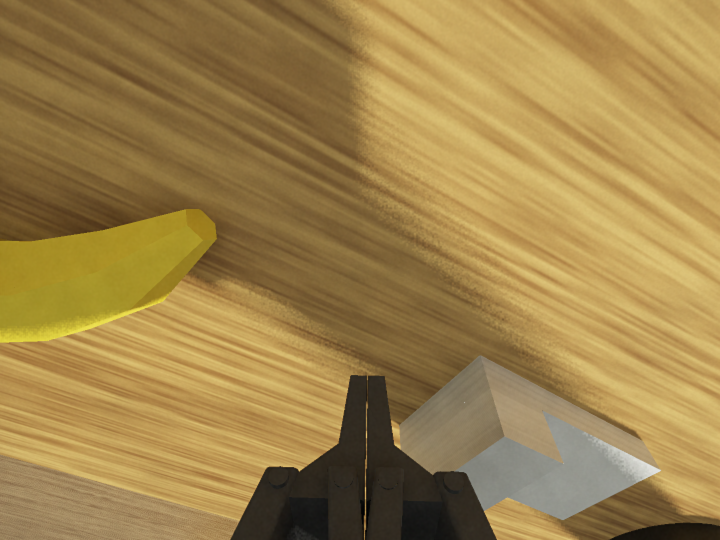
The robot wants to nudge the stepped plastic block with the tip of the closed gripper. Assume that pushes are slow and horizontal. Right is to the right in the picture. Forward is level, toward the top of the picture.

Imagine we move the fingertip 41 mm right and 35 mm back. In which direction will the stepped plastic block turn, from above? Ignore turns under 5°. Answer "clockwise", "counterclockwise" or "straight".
straight

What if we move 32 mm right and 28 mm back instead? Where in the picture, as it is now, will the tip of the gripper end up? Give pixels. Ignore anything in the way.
(455, 454)

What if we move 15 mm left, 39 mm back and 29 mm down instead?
(332, 403)

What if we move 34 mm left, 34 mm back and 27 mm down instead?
(287, 397)
